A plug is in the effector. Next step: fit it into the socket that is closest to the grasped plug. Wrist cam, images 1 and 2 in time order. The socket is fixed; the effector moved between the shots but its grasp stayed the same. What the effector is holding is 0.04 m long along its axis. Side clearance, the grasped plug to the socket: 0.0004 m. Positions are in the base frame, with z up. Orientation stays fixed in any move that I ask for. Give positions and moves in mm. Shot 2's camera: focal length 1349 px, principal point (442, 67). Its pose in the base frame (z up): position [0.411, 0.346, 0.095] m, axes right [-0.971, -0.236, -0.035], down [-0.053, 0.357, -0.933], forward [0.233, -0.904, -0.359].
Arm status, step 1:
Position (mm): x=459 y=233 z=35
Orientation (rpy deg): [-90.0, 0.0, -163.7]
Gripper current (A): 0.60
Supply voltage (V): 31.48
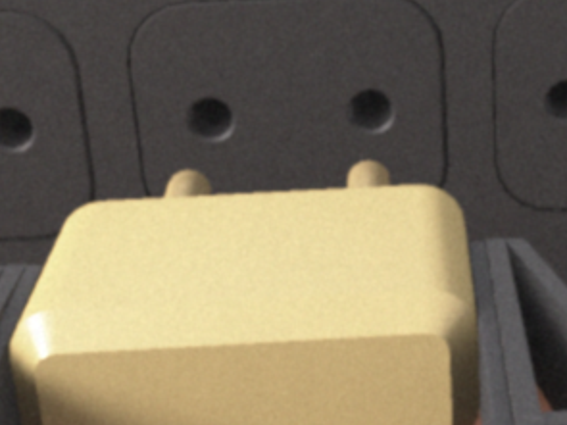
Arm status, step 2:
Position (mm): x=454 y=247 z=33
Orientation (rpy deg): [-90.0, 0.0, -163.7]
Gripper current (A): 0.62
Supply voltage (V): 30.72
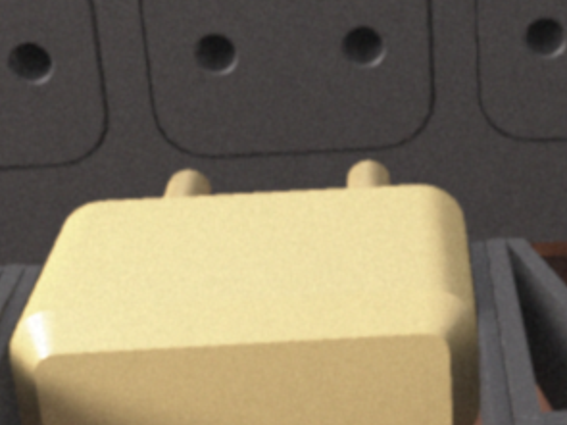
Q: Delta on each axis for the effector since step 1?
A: x=-5 y=14 z=-2
